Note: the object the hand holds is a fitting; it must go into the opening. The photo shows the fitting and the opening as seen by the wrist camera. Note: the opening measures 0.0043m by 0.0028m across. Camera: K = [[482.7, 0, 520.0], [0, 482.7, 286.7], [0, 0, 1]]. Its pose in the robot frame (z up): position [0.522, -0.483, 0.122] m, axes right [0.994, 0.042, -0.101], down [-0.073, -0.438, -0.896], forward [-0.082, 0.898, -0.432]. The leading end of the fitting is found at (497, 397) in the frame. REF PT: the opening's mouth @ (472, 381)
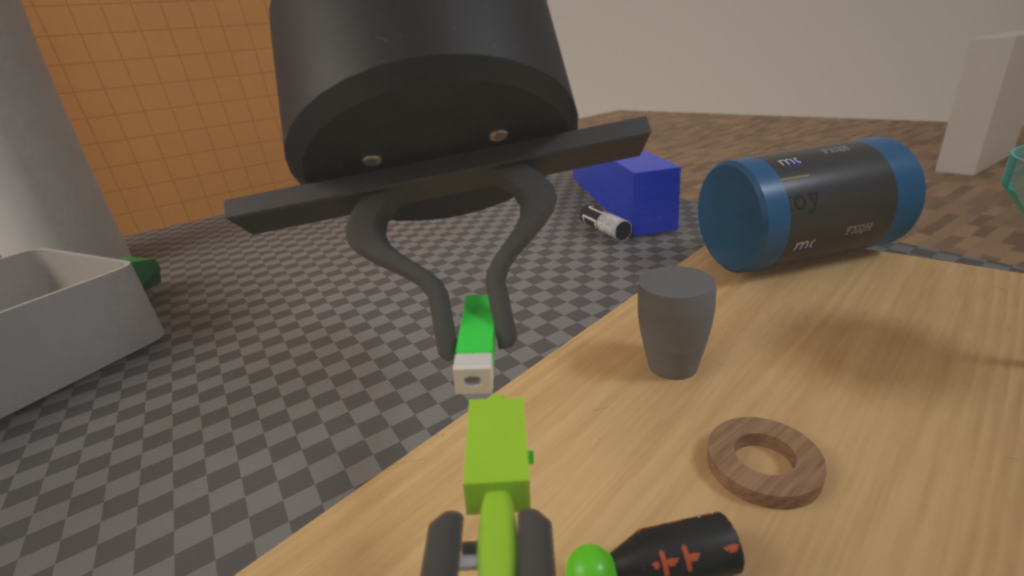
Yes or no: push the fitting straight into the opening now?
No. Shift the fitting 5.9 mm left. Then push it straight in.

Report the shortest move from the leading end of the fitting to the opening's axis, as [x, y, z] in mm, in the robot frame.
[-5.7, -0.4, 1.5]

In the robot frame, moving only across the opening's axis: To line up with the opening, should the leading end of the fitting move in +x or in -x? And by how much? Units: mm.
5.7 mm -x

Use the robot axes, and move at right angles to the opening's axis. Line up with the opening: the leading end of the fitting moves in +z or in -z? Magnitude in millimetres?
1.5 mm +z

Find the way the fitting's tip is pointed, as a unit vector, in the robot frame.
[-0.09, 1.00, 0.02]

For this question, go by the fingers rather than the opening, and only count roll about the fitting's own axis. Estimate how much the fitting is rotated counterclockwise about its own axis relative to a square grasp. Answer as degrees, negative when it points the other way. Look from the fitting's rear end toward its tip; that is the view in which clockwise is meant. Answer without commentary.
0

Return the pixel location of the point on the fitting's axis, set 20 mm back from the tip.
(497, 465)

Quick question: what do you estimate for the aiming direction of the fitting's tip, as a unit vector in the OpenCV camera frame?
[-0.05, -0.44, 0.89]

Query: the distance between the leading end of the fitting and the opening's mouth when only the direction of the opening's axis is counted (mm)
4.8

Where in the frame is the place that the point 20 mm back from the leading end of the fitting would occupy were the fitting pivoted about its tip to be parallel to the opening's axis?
(494, 467)

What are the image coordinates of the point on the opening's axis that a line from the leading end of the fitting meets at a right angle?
(471, 395)
